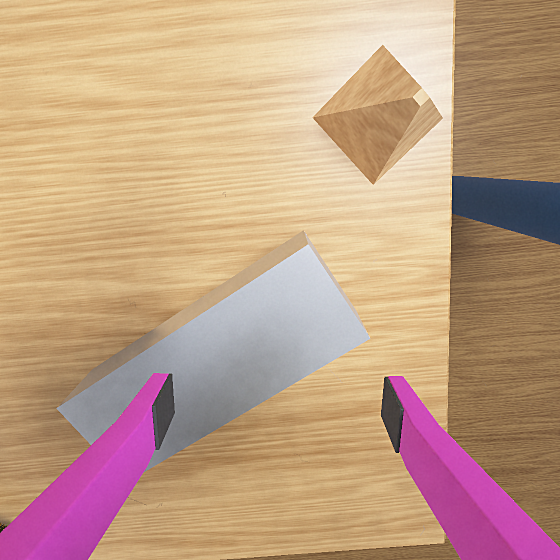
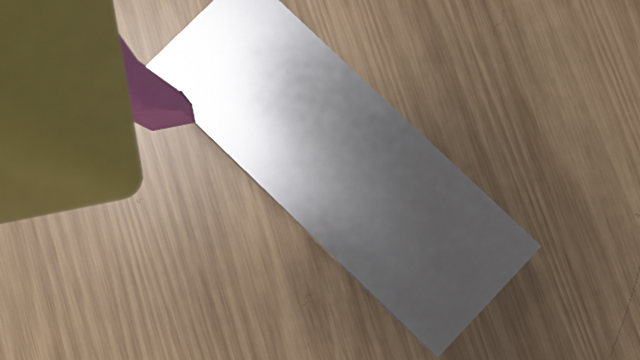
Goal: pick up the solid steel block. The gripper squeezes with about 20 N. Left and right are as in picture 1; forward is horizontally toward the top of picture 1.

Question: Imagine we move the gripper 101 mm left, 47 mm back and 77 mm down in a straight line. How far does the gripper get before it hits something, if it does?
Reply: All the way
